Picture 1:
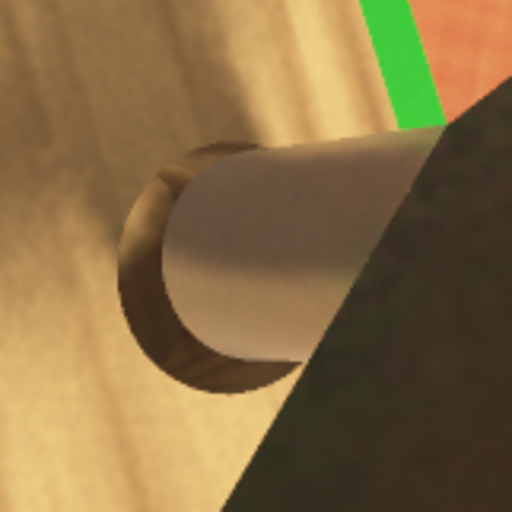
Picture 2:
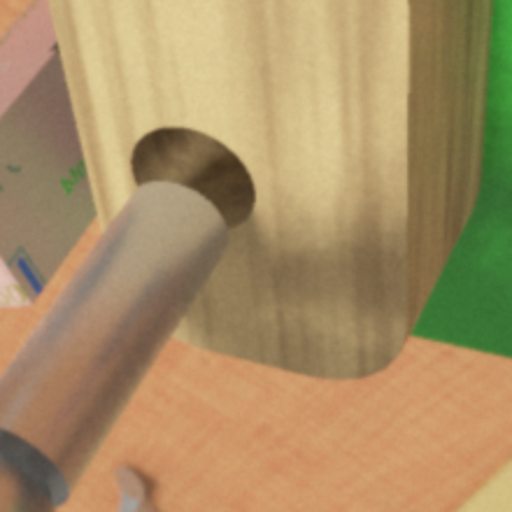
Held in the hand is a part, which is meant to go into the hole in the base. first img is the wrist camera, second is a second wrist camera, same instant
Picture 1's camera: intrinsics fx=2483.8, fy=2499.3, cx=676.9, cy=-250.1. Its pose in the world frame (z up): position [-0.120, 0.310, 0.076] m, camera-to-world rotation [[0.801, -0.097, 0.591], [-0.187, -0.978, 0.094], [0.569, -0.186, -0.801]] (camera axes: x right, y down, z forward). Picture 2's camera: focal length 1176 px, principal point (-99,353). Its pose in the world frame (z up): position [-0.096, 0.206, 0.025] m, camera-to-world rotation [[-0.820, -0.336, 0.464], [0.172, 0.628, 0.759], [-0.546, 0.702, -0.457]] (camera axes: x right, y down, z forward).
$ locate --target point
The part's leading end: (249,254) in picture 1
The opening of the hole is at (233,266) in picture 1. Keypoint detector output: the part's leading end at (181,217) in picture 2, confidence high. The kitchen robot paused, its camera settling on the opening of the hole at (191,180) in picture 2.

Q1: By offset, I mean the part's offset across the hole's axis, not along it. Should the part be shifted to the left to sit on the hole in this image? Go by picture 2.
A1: Yes
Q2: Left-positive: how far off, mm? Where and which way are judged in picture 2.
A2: -1.4 mm
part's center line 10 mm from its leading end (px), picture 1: (326,250)
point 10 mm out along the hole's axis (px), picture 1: (307,263)
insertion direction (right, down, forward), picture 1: [-0.57, 0.19, 0.80]
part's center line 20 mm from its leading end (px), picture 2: (96,344)
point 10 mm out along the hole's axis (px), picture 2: (151,239)
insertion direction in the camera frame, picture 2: [0.55, -0.70, 0.46]
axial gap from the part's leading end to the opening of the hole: 4.9 mm
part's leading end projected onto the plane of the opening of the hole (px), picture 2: (200,189)
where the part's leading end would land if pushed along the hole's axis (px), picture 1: (214,256)
